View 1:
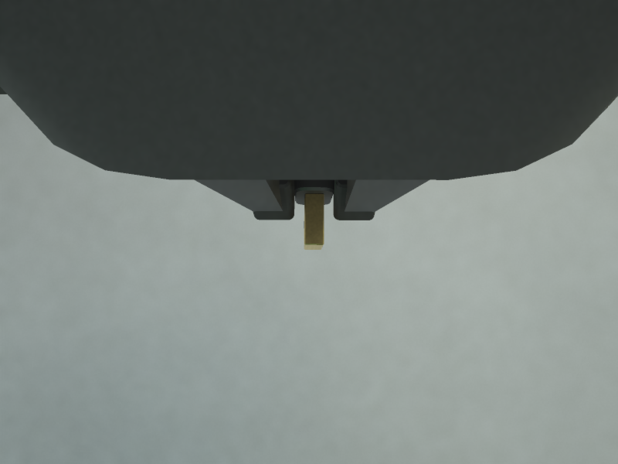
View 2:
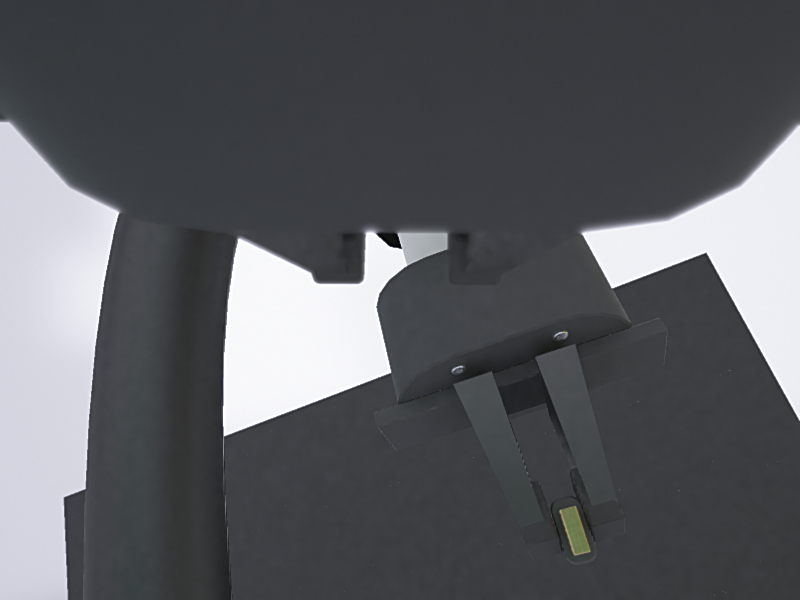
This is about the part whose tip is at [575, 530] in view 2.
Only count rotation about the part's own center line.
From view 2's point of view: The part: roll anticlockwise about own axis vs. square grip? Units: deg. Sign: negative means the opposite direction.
-2
